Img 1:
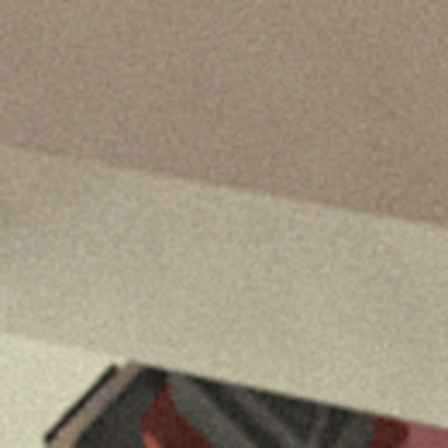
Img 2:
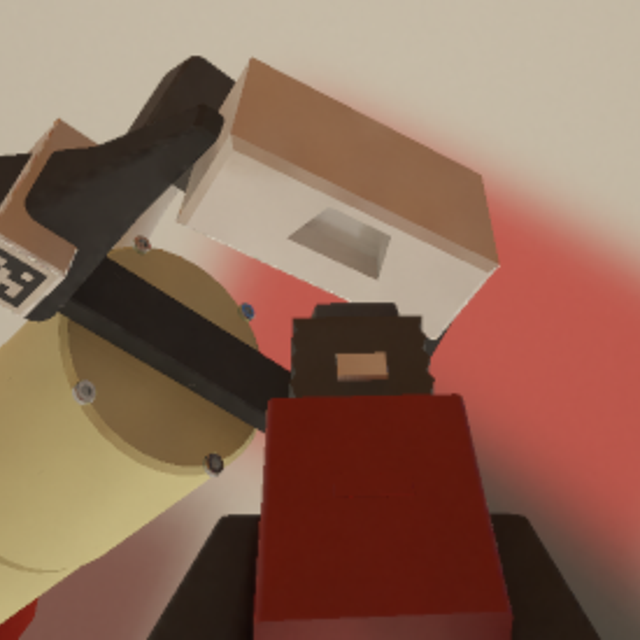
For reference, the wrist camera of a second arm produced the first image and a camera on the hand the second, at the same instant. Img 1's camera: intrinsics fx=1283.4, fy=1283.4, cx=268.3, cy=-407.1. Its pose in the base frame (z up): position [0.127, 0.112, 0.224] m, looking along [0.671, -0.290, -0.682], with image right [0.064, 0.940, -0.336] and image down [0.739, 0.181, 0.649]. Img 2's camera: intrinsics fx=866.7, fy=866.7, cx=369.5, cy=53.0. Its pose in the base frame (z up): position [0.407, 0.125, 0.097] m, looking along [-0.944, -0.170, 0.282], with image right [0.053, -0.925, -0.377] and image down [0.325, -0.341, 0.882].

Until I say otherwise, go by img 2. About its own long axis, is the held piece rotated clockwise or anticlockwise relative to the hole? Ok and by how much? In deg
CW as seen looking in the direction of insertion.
29 deg anticlockwise
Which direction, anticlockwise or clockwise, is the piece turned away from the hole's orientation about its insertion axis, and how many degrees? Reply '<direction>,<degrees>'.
anticlockwise,29
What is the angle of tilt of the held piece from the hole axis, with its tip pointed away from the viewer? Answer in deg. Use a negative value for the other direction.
+6
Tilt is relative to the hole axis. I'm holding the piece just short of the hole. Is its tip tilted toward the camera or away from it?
Away from the camera.
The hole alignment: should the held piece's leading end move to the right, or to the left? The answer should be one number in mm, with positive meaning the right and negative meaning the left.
-2.0
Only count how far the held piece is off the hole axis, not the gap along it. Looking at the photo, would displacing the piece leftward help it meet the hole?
Yes
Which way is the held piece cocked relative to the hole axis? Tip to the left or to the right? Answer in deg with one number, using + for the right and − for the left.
-4
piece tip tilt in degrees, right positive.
-4
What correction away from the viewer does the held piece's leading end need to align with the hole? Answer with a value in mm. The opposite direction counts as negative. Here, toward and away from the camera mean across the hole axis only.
-0.5
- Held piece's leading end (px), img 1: [266, 342]
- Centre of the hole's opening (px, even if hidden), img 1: [281, 241]
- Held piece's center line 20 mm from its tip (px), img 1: [272, 403]
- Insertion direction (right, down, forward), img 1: [-0.02, -0.82, -0.57]
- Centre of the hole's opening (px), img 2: [346, 240]
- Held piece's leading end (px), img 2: [354, 326]
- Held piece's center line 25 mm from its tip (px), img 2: [363, 439]
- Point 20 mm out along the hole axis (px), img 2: [343, 315]
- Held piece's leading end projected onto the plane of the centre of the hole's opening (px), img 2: [356, 243]
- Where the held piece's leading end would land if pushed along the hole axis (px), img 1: [262, 233]
